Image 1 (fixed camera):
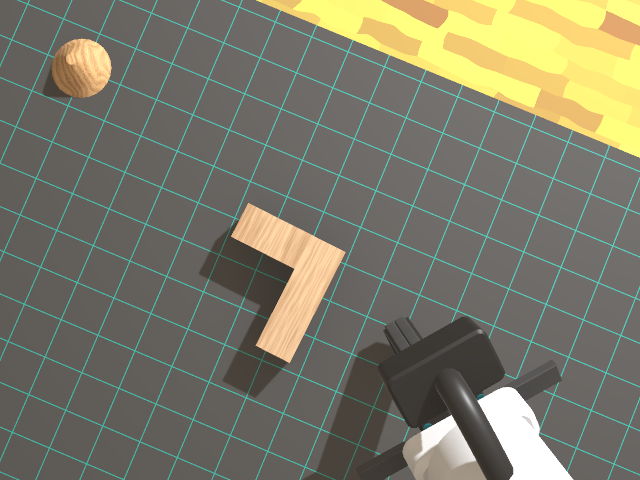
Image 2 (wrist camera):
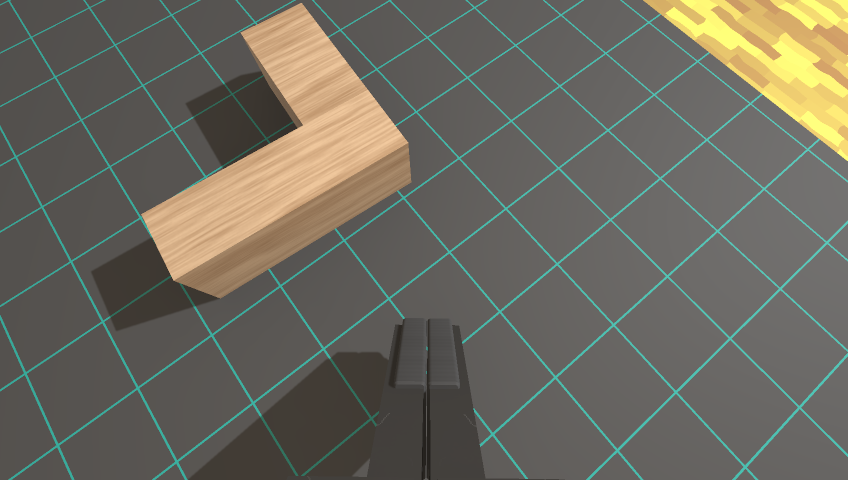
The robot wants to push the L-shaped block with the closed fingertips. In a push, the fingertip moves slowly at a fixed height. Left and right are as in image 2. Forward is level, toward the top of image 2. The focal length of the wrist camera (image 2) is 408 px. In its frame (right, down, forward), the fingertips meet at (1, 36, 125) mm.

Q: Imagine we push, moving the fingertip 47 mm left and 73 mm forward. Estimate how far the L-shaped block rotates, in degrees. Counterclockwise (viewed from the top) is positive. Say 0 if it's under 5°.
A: 0

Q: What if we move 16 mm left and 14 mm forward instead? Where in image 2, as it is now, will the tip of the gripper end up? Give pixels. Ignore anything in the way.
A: (378, 309)

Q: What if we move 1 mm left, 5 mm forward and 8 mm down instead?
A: (424, 341)

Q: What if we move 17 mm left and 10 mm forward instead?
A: (374, 323)
